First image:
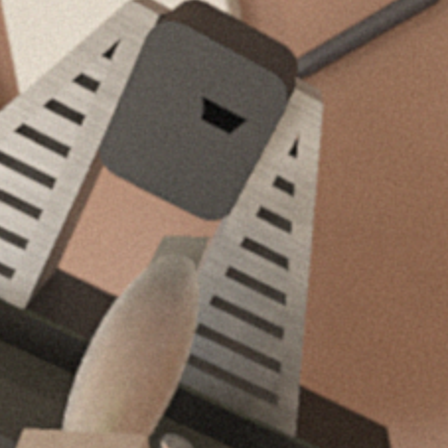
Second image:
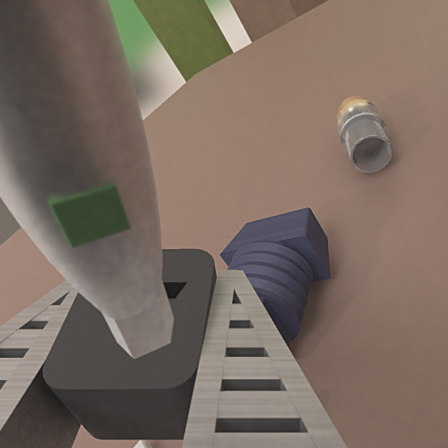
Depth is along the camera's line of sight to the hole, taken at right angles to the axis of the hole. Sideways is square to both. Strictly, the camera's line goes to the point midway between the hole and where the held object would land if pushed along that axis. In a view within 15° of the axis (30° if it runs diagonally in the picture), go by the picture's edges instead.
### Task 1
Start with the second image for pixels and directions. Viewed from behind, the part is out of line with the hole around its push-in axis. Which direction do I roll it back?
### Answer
Clockwise
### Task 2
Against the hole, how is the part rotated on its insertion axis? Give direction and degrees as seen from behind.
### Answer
Anticlockwise 28°
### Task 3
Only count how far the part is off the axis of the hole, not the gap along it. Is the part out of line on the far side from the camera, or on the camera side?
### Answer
On the camera side, 13 mm.
